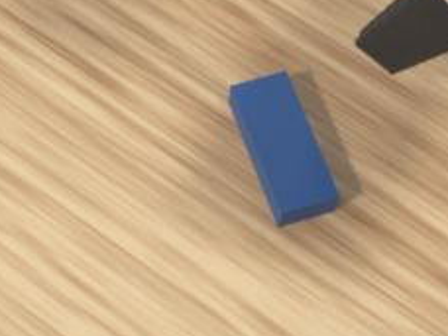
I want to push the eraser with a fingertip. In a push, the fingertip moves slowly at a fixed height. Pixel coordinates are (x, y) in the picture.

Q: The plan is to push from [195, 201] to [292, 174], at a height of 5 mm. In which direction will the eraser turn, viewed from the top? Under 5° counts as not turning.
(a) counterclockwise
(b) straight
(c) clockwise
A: a
